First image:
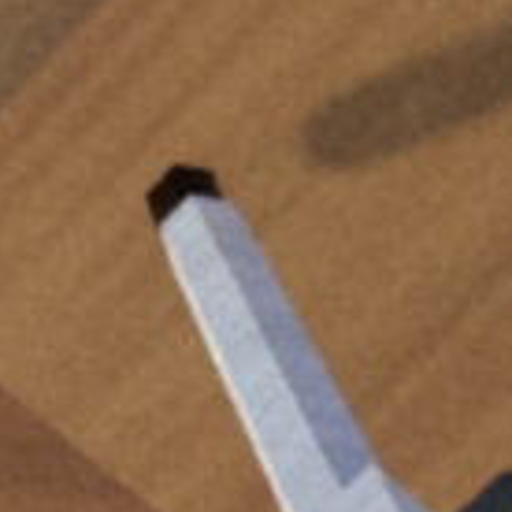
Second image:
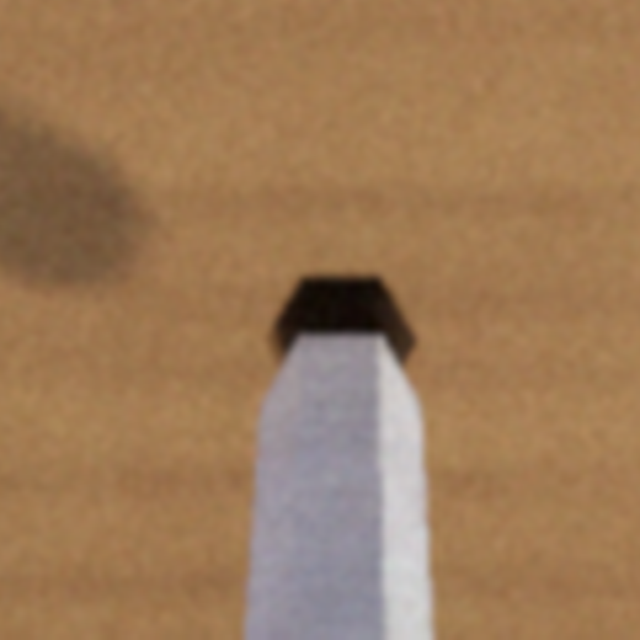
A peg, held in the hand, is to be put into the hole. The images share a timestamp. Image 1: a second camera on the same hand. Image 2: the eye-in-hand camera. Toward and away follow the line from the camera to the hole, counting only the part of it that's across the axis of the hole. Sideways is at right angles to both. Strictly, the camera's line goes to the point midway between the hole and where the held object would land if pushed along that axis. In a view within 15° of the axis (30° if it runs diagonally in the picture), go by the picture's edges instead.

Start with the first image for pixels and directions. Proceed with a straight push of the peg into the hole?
Yes. It's lined up and straight, so slide it straight in.
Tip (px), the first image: [202, 232]
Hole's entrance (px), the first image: [186, 201]
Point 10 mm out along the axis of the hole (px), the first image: [206, 242]
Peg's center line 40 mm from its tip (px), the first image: [302, 432]
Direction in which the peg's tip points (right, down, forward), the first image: [-0.01, -0.31, 0.95]
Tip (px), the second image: [340, 401]
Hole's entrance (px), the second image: [341, 340]
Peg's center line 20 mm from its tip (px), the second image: [338, 583]
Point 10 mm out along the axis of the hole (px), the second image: [341, 417]
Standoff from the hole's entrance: 7.9 mm
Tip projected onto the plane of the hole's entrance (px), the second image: [339, 341]
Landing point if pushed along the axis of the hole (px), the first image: [187, 200]
